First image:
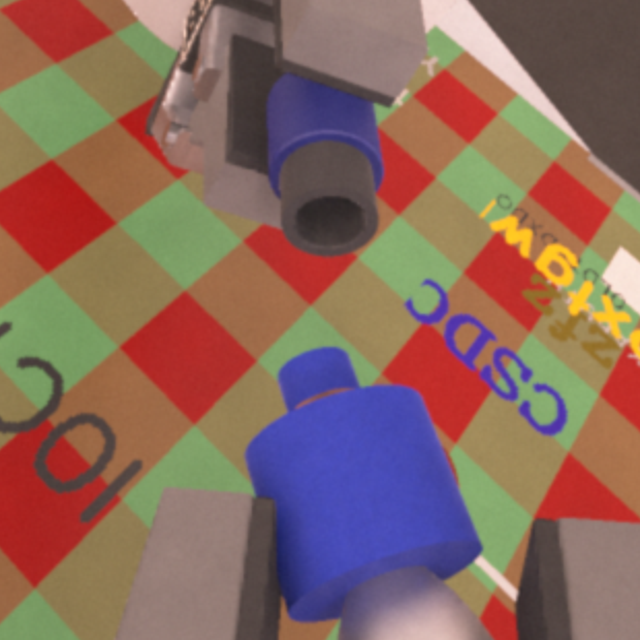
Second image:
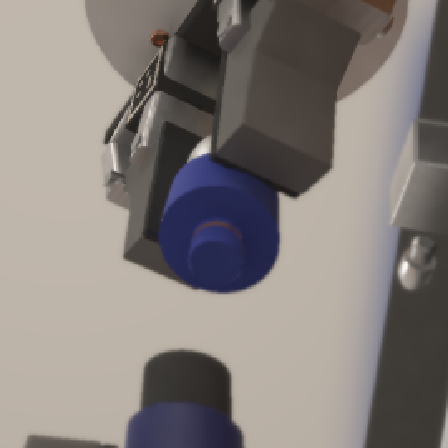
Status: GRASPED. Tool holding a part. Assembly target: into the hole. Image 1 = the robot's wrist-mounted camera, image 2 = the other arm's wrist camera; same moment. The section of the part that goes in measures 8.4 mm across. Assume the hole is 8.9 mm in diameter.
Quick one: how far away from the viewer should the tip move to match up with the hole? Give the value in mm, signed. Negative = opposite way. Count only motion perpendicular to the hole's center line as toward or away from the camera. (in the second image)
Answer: +2
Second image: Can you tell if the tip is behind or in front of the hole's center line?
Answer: In front
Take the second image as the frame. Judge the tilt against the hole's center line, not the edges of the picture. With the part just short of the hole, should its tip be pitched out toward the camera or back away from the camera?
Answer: Back away from the camera
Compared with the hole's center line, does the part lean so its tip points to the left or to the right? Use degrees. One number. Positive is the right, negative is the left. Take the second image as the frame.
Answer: -4
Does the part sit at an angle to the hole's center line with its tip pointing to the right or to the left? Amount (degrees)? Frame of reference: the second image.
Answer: 4° left
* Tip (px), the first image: [312, 365]
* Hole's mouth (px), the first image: [330, 222]
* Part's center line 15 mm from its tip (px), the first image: [358, 499]
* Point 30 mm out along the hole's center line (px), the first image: [347, 435]
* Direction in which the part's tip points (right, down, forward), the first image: [-0.27, -0.73, 0.63]
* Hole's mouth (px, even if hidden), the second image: [187, 376]
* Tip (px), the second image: [215, 263]
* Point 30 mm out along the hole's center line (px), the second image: [193, 220]
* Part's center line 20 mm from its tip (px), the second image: [222, 208]
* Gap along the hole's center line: 19 mm
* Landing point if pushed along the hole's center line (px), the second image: [214, 371]
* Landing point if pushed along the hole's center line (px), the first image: [305, 237]
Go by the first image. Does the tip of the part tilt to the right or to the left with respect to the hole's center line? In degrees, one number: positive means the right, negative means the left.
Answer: -15
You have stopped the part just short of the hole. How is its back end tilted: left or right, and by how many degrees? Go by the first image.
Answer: Right, 15°
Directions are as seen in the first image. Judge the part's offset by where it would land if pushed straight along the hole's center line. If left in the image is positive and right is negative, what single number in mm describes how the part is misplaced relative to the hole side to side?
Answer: +3 mm
